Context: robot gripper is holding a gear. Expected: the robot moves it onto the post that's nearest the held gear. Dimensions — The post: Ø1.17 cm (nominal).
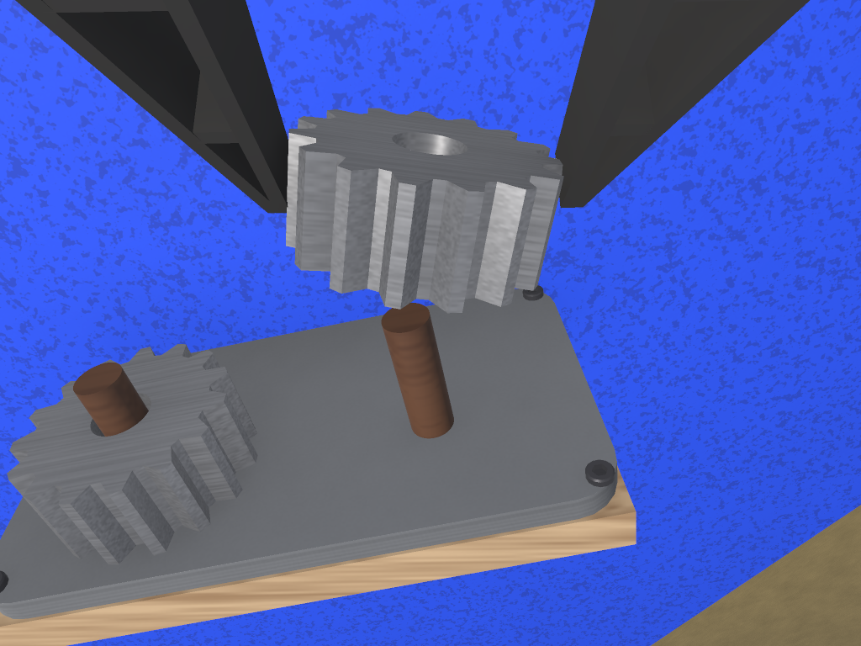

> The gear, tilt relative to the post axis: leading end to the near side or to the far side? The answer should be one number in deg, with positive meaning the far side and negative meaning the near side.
-4
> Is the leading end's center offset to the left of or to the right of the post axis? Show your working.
Leading end at [415, 249], post at [405, 317]
Gap along the axis ≈ 18.4 mm
Pushed straight on, it lands at [431, 316]
Its miss has a component of 25.3 px right
Scale that way ≈ 4.25 px/mm
Offset = 25.3 / 4.25 = 6.0 mm
Answer: right
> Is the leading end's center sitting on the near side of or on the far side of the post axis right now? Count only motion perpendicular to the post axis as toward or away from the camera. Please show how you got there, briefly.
Leading end at [415, 249], post at [405, 317]
Gap along the axis ≈ 18.4 mm
Pushed straight on, it lands at [431, 316]
Its miss has a component of 5.5 px to the near side
Scale that way ≈ 2.46 px/mm
Offset = 5.5 / 2.46 = 2.2 mm
Answer: near side
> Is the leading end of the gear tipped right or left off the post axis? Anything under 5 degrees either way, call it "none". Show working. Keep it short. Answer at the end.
Leading end at [415, 249]
20 mm back along its center line: [427, 159]
If it were straight, that would be at [395, 163]
The difference has a component of 32.6 px right
At about 4.97 px/mm, that's 32.6 / 4.97 = 6.6 mm
Its tail end leans asin(6.6 / 20) = 19° that way, so its leading end points left
Answer: left
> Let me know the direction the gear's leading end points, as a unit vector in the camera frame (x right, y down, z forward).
[-0.13, 0.86, 0.49]
